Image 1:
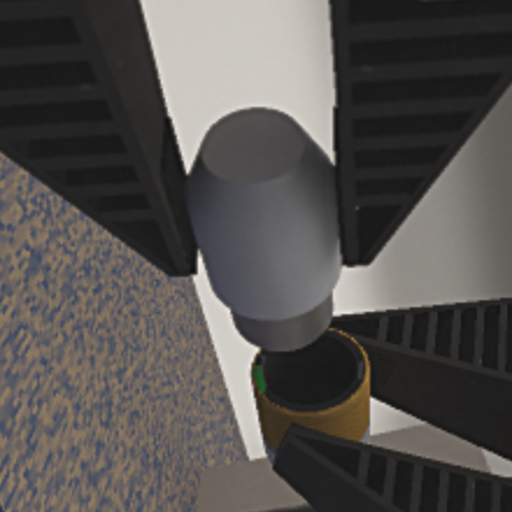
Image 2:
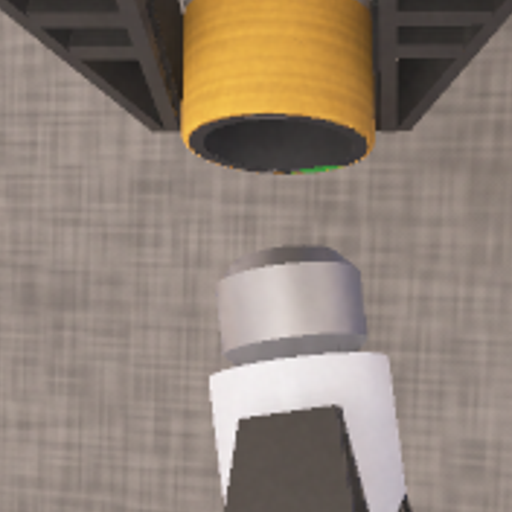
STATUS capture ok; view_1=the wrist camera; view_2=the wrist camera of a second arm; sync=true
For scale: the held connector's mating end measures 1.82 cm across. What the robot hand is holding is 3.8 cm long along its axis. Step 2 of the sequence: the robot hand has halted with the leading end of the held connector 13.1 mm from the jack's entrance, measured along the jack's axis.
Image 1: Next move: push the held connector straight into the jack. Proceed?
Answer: No. Swing the held connector's back end 7 degrees farther from the camera, pivoting on its tip. Shift the held connector 3.7 mm right and 0.5 mm closer to the camera. Then push it straight in.
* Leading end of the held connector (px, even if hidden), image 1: (284, 319)
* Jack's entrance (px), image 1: (309, 368)
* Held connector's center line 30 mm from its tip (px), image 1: (261, 189)
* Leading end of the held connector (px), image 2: (285, 258)
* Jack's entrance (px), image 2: (279, 146)
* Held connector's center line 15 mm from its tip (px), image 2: (300, 376)
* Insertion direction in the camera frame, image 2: [0.00, -1.00, 0.04]
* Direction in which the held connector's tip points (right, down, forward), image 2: [-0.13, -0.99, 0.04]
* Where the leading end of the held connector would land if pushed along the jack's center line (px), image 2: (285, 155)
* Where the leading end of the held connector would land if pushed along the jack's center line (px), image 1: (290, 368)
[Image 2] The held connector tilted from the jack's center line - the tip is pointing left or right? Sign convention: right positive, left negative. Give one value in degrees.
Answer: -7
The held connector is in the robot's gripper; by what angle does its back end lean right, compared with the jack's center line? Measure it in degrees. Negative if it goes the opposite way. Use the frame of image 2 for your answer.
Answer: +7
